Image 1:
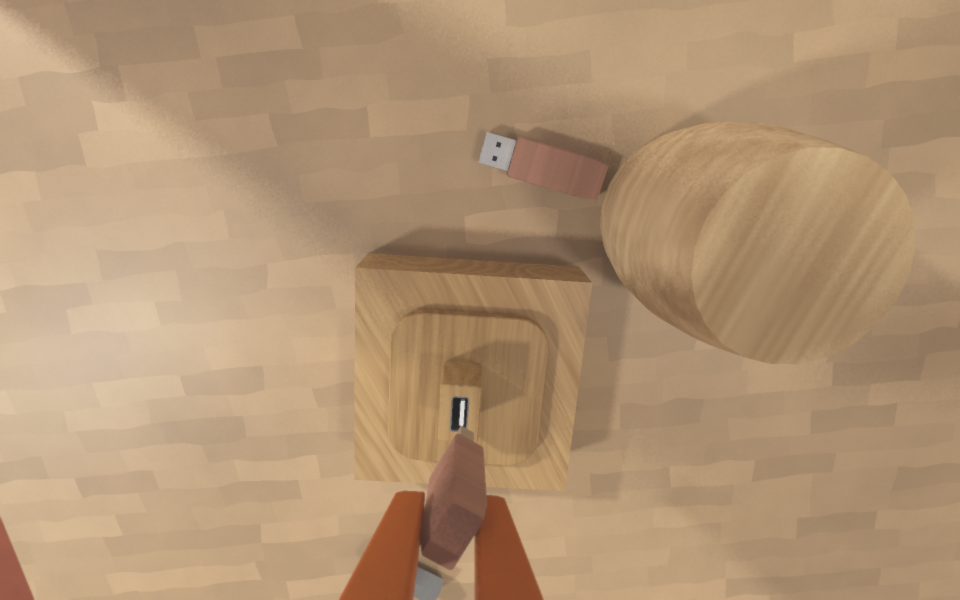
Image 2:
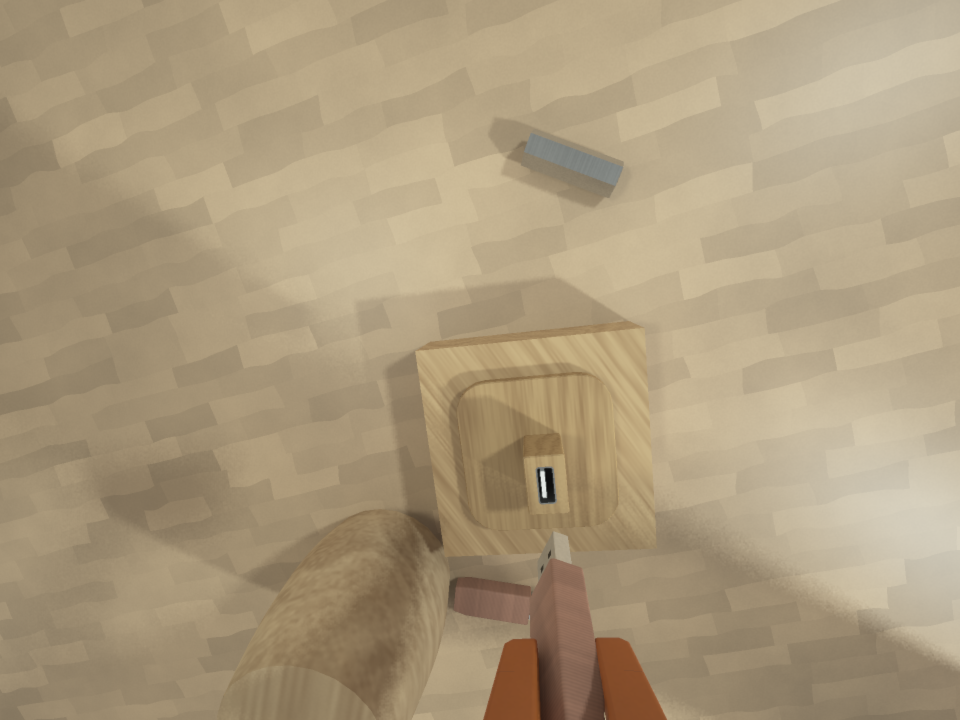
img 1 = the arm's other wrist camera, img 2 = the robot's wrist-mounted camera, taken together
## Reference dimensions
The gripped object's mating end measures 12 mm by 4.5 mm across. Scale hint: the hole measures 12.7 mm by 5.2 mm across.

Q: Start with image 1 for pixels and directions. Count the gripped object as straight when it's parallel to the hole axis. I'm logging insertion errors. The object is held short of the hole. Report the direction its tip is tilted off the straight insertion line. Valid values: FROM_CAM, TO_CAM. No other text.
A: FROM_CAM
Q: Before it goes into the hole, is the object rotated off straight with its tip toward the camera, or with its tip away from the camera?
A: It's rotated with its tip away from the camera.
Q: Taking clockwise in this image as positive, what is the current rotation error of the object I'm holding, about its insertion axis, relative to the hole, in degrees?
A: +27°
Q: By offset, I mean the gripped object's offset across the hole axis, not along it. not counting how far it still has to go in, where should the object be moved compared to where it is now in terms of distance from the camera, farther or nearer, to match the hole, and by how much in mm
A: farther, 5.0 mm
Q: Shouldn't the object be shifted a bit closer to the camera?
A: No
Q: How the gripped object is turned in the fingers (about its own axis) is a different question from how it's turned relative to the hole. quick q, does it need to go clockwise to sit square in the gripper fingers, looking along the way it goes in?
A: no
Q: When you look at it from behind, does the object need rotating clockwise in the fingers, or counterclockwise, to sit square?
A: counterclockwise
